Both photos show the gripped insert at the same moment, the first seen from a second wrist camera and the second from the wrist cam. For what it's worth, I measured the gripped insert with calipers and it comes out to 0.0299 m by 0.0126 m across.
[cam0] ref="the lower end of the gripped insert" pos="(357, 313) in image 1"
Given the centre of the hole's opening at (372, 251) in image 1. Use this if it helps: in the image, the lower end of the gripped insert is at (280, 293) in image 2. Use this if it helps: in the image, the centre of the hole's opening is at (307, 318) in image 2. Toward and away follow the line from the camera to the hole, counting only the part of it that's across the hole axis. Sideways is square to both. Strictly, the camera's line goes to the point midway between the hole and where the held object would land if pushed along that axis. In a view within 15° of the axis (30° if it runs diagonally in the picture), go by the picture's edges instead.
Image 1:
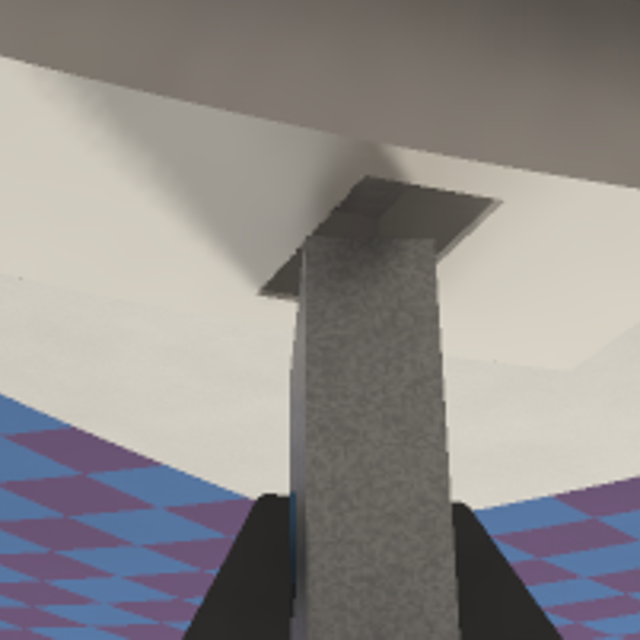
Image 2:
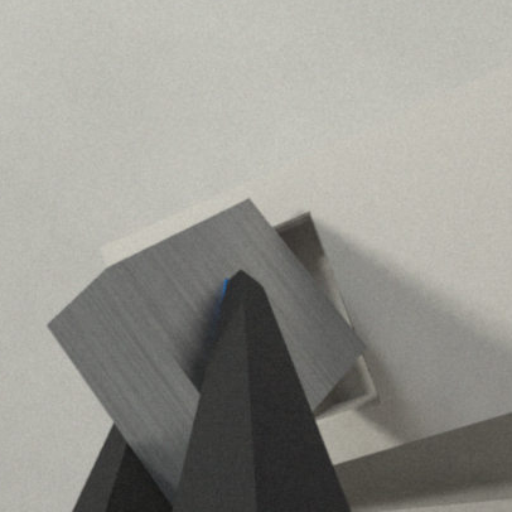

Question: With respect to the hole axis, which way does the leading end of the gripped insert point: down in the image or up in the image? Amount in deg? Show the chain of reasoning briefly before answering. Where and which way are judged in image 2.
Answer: Leading end at (280, 293)
30 mm back along its center line: (194, 359)
If it were straight, that would be at (182, 329)
The difference has a component of 32.6 px down in the image
At about 7.75 px/mm, that's 32.6 / 7.75 = 4.2 mm
Its tail end leans asin(4.2 / 30) = 8° that way, so its leading end points up in the image
Answer: 8 degrees up
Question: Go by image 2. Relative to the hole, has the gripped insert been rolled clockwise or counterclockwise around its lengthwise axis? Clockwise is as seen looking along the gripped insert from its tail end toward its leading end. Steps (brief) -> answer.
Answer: Across its leading end, its midline runs from (224, 221) to (339, 369)
Matched to the hole, that would run from (244, 208) to (318, 381)
So it's rolled about 17° counterclockwise
Answer: Counterclockwise
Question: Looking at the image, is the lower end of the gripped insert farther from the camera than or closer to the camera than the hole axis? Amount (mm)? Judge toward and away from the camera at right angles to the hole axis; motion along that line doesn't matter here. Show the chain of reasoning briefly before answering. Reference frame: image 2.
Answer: Image 2: leading end at (280, 293), hole at (307, 318)
Image 1: leading end at (357, 313), hole at (372, 251)
Let g be the gap along the axis, d the offset away from image 2's camera, and s the offset downward in image 2
s ≈ -5.2 mm
In image 2 it looks 2.5 mm out along the axis: 0.45 g + 0.89 d + 0.03 s = 2.5
In image 1 it looks 6.6 mm out along the axis: 0.91 g + 0.15 d - 0.39 s = 6.6
Solving: g = 4.9 mm, d = 0.5 mm
Answer: 0.5 mm farther
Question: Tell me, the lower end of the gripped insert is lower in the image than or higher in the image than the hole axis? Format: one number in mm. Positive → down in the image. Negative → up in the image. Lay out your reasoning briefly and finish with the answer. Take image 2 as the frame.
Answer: Leading end at (280, 293), hole at (307, 318)
Gap along the axis ≈ 5.0 mm
Pushed straight in, it lands at (293, 289)
Its miss has a component of 32.7 px up in the image
Scale that way ≈ 6.24 px/mm
Offset = 32.7 / 6.24 = 5.2 mm
Answer: -5.2
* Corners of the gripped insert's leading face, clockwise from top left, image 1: (305, 235), (434, 238), (403, 379), (289, 377)
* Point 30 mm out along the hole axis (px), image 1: (367, 525)
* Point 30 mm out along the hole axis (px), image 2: (216, 359)
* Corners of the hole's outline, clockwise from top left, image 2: (242, 242), (308, 214), (378, 401), (305, 424)
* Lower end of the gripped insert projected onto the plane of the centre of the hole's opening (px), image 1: (358, 271)
